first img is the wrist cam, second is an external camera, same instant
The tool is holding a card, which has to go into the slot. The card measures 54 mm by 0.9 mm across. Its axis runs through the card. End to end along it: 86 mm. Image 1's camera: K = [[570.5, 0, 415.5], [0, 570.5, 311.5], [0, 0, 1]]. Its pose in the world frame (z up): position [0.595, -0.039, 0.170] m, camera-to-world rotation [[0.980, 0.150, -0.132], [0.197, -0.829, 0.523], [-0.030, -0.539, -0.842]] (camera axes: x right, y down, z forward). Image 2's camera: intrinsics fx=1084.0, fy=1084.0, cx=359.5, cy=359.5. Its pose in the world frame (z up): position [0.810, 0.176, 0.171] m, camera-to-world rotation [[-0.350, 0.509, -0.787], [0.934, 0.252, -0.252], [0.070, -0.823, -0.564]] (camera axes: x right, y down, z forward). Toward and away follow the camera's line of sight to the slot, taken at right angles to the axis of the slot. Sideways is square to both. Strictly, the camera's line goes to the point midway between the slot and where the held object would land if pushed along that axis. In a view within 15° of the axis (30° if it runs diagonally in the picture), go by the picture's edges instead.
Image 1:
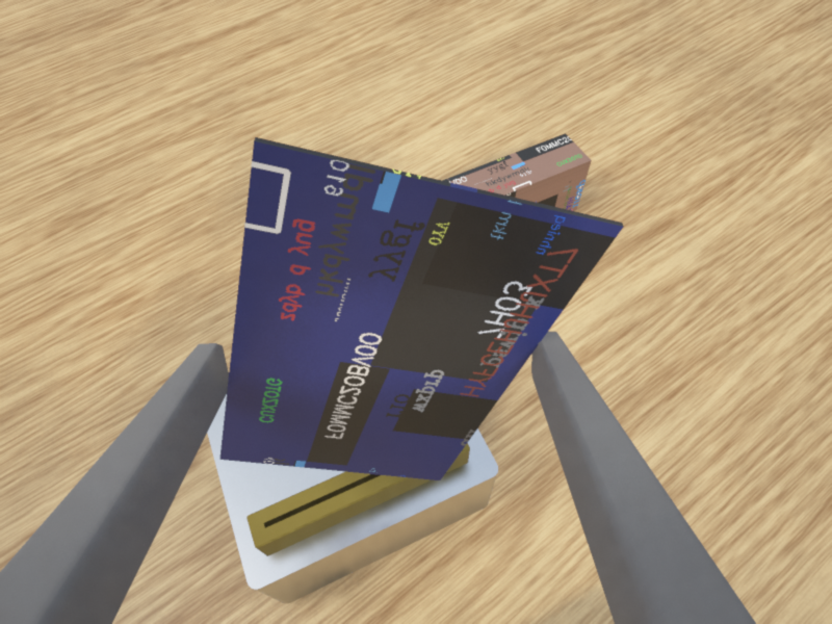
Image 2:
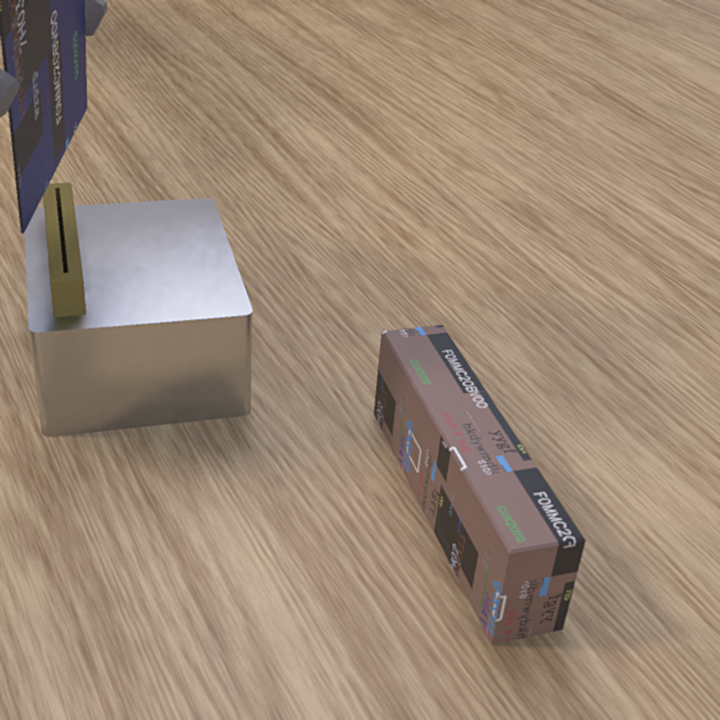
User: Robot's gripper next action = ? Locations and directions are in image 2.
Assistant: Tilt the card's rear end 21 degrees further from the camera, pivoting on its lower end. Twist it 23 degrees anticlockwise, as seen from its rear end. Shift the card 4.8 mm nearer to the camera. Then guide it straight in.
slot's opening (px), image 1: (361, 481)
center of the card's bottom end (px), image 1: (335, 469)
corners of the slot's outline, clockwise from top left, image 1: (266, 521), (447, 439), (449, 443), (268, 526)
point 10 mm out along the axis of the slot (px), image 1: (356, 470)
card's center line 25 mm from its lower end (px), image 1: (357, 415)
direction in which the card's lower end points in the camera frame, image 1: [-0.29, 0.65, 0.70]
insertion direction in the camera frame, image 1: [0.03, 0.54, 0.84]
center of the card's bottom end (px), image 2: (55, 167)
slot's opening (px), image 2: (61, 227)
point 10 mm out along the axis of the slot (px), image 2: (58, 197)
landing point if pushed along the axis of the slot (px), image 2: (60, 220)
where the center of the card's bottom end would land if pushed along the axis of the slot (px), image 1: (344, 488)
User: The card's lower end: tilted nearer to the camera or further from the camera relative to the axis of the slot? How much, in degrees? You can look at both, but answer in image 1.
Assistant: 1 degree nearer
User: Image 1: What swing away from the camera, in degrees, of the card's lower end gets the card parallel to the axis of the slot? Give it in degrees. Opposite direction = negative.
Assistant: 1
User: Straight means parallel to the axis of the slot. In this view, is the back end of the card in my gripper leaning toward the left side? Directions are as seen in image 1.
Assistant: No
